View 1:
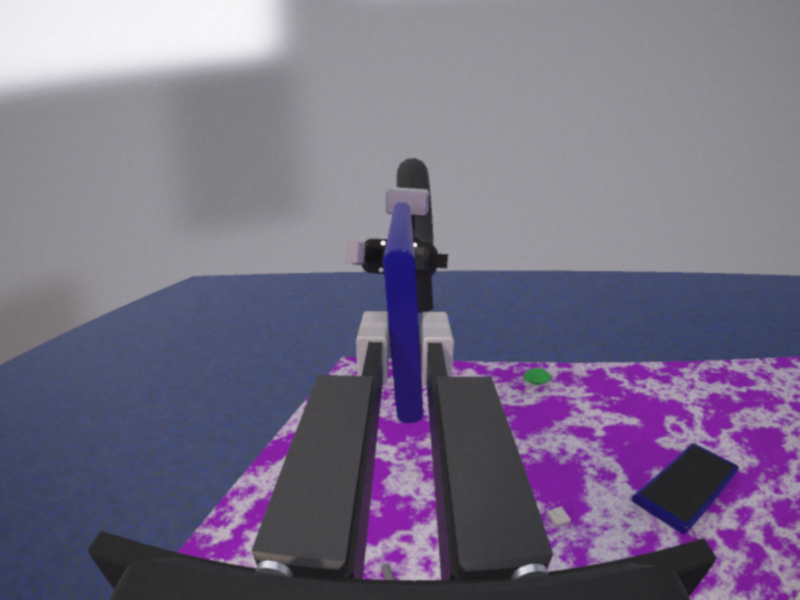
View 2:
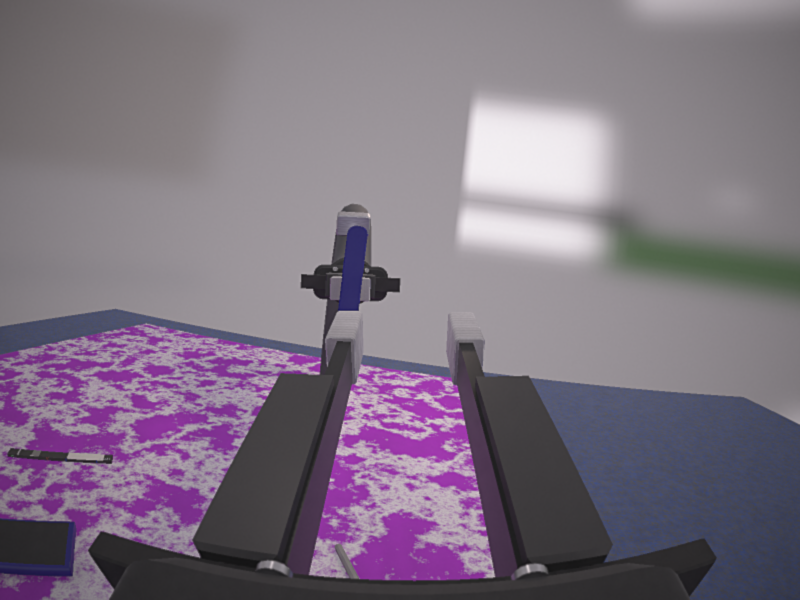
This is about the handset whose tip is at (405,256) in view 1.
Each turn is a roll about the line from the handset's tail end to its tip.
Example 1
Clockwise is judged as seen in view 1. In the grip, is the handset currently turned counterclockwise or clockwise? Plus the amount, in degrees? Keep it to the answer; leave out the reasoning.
4° counterclockwise

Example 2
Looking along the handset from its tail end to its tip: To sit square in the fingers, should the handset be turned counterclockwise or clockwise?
Clockwise
